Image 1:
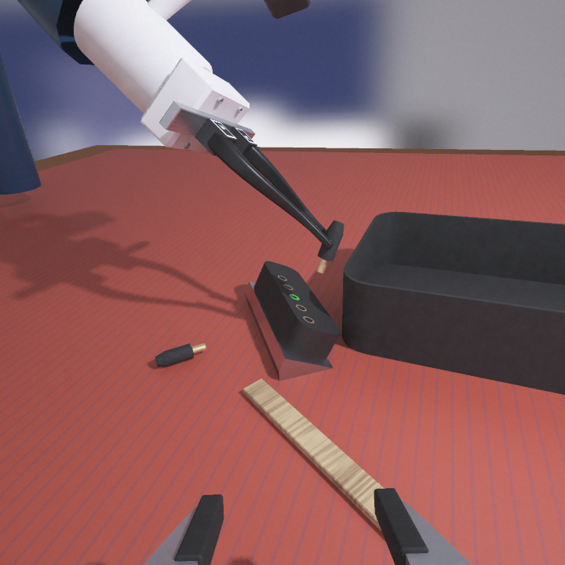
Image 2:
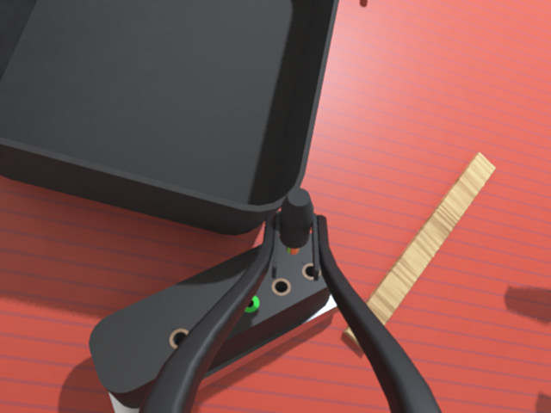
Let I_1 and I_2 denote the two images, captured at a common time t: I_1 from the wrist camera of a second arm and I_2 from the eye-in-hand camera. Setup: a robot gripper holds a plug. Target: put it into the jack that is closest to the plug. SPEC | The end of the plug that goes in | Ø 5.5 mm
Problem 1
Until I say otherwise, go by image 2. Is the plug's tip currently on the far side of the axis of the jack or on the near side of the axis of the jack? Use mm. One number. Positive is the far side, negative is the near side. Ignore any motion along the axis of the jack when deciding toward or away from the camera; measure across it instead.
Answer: +1.2
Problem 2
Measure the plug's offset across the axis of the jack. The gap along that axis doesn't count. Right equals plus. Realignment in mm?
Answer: -3.0 mm
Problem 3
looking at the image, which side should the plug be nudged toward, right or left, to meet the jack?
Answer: left
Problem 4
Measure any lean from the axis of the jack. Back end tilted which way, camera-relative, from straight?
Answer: Toward the camera.
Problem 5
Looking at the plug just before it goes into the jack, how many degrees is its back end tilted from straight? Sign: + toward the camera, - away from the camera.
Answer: +5°
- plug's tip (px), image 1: (319, 272)
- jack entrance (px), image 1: (301, 307)
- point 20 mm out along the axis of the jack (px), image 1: (312, 283)
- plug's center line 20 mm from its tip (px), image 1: (330, 245)
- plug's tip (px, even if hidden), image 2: (292, 249)
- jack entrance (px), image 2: (281, 286)
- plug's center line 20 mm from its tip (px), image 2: (295, 223)
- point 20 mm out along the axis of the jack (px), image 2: (283, 264)
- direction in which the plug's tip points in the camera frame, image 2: [-0.02, 0.55, 0.83]
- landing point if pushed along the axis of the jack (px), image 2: (288, 285)
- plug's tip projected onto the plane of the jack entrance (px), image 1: (301, 309)
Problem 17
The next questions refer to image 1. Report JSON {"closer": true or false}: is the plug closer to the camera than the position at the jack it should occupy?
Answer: {"closer": true}
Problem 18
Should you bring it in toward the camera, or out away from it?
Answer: Out away from it
